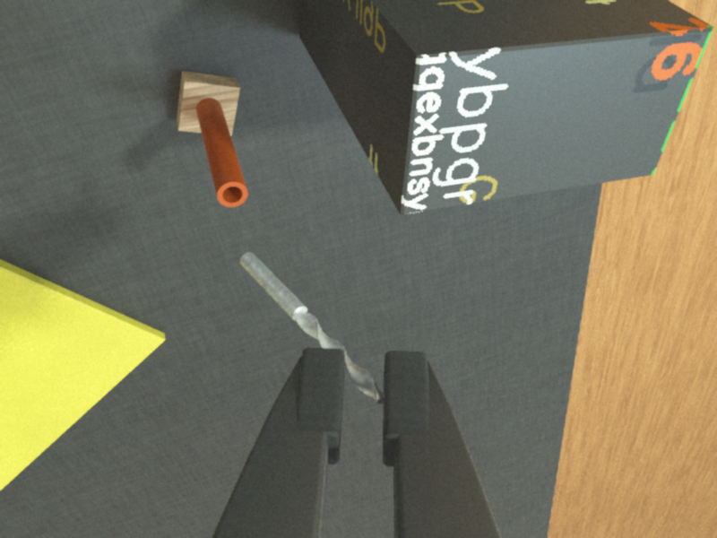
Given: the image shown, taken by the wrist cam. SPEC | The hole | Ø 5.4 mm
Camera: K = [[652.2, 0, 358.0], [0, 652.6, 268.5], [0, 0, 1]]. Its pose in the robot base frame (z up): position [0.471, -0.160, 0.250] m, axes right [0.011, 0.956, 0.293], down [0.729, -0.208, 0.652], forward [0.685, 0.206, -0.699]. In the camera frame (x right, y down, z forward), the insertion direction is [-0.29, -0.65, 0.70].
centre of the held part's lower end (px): [246, 258]
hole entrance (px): [232, 194]
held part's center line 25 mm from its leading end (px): [306, 320]
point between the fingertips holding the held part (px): [364, 365]
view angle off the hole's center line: 36°
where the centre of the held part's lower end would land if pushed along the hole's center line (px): [226, 185]
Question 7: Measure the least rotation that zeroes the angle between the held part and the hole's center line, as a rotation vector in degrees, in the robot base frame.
[20, 0, 0]
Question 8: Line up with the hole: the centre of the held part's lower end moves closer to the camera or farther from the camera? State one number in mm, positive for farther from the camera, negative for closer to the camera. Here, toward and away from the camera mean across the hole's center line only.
3
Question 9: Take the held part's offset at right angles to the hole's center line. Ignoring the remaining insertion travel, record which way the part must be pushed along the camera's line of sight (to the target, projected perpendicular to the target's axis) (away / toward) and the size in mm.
Away, 3 mm
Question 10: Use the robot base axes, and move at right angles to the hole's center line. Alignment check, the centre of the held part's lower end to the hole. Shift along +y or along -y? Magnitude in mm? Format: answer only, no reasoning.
1 mm +y
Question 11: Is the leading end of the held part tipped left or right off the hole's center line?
left
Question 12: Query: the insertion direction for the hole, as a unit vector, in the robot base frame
[0.00, 0.00, -1.00]
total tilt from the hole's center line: 20°
